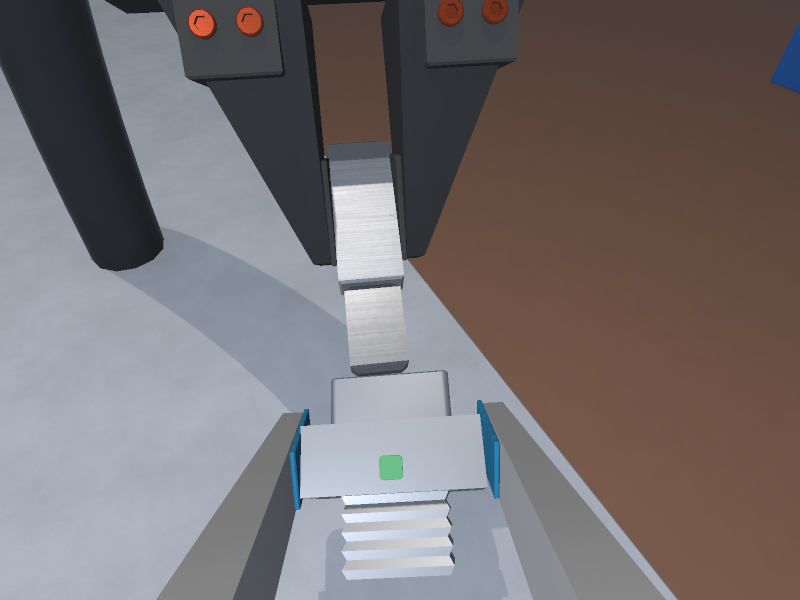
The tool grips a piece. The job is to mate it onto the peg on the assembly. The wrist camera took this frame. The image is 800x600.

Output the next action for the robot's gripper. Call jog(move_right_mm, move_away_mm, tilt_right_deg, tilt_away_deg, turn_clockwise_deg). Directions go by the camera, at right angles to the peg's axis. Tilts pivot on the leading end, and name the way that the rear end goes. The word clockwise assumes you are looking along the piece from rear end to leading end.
jog(-2.4, 4.0, 3, 1, 8)
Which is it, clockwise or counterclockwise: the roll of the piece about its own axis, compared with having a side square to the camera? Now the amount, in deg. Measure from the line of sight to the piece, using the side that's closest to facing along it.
counterclockwise, 6°
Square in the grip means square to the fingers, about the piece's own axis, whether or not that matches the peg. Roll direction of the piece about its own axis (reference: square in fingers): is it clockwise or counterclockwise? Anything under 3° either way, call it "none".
counterclockwise
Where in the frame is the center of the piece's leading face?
(392, 382)
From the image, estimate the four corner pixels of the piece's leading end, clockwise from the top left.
(329, 378), (447, 369), (448, 386), (346, 394)
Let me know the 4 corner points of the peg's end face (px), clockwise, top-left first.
(358, 373), (402, 369), (402, 372), (358, 377)
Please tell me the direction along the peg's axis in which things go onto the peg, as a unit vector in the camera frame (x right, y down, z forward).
[-0.11, -0.93, 0.35]
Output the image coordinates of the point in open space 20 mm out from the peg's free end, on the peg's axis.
(390, 468)
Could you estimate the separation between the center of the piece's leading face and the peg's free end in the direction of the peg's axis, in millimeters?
3 mm
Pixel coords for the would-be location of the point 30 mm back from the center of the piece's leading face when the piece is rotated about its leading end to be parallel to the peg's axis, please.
(409, 539)
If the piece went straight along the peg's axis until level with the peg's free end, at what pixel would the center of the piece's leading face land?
(391, 367)
